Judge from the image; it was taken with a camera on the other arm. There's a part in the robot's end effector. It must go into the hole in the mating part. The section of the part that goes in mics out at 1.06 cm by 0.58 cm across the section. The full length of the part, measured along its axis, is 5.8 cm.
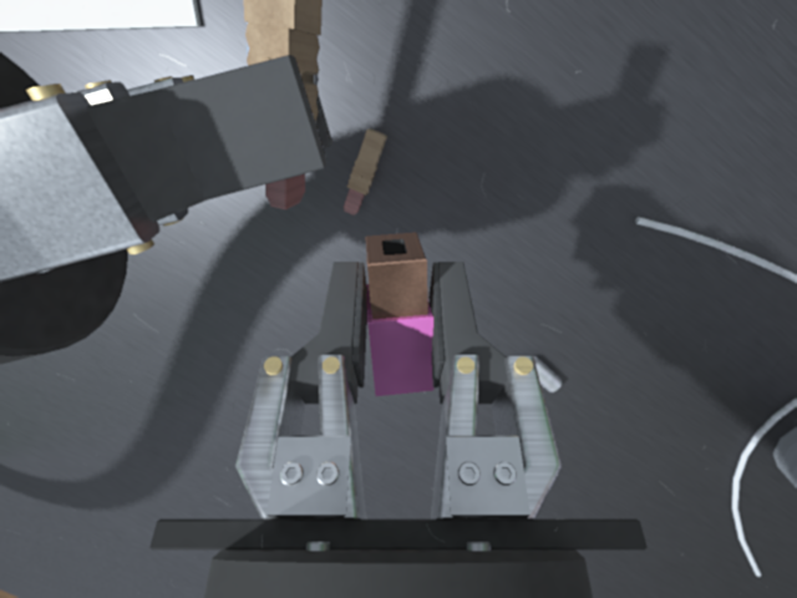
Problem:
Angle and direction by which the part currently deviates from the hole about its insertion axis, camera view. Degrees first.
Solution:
20° clockwise
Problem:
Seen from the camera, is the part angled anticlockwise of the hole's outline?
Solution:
No
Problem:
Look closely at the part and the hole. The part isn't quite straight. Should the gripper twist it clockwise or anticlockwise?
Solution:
anticlockwise
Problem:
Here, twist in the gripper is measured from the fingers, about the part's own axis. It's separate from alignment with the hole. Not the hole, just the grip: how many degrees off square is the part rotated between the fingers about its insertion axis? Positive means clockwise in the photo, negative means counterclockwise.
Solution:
20°
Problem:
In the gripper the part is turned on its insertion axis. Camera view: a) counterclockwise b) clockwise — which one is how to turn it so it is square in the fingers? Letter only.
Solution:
a
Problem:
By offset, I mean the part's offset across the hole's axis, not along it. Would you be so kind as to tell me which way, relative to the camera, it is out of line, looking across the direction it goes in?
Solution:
Toward the camera
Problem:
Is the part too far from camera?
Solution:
No
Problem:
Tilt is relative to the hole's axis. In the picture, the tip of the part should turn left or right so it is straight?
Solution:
right
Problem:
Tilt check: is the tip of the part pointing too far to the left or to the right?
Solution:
left
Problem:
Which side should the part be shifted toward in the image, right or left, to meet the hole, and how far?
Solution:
Right, 28 mm
